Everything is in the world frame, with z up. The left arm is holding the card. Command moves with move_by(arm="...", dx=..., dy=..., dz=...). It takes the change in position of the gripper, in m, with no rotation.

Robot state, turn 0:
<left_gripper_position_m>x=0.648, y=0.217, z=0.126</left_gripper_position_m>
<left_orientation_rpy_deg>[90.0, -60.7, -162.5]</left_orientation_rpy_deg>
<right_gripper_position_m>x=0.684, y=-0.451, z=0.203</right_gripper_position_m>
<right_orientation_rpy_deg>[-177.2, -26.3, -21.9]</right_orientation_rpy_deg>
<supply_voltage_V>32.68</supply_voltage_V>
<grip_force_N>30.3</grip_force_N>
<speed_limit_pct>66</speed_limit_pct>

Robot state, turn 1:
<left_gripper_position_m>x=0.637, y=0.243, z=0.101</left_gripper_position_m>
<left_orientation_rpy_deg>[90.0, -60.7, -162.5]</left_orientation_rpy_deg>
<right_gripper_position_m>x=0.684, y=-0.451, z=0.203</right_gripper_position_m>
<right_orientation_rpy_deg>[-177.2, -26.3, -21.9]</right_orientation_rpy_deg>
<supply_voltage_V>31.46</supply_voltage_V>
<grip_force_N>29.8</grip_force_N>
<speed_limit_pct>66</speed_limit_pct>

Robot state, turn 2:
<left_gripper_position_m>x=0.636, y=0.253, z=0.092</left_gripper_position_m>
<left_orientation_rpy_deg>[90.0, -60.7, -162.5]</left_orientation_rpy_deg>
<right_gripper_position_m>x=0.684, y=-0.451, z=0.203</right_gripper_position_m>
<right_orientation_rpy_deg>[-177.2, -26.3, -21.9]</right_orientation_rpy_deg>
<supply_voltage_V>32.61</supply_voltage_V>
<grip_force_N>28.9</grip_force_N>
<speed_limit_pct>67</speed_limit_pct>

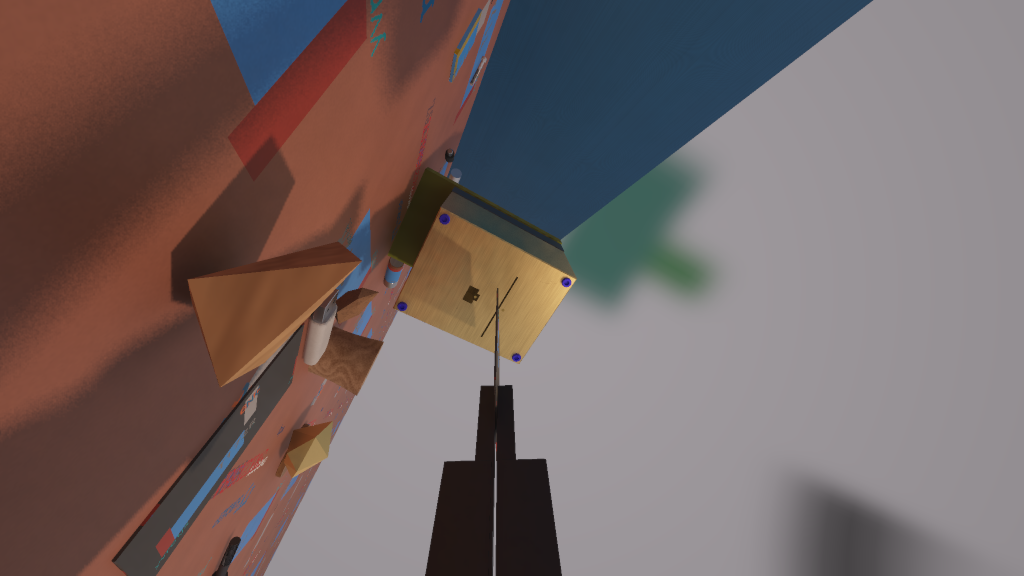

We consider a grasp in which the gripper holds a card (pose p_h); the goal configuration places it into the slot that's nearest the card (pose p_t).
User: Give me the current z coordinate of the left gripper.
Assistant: 0.092 m
